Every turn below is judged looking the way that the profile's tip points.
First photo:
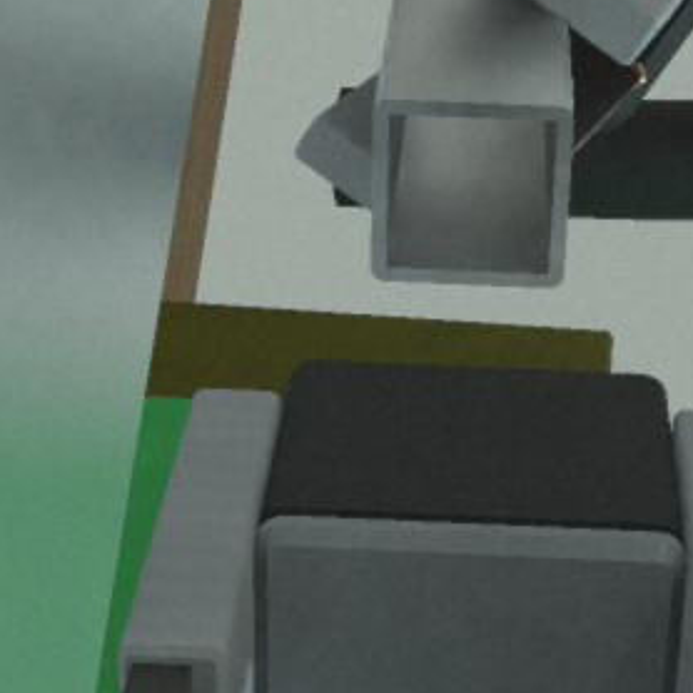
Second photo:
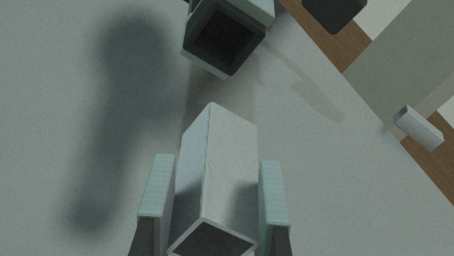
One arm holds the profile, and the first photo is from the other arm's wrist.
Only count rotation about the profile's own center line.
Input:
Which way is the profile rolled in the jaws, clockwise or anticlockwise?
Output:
clockwise
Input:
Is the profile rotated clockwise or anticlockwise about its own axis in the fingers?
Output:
clockwise
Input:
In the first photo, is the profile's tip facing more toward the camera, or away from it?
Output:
toward
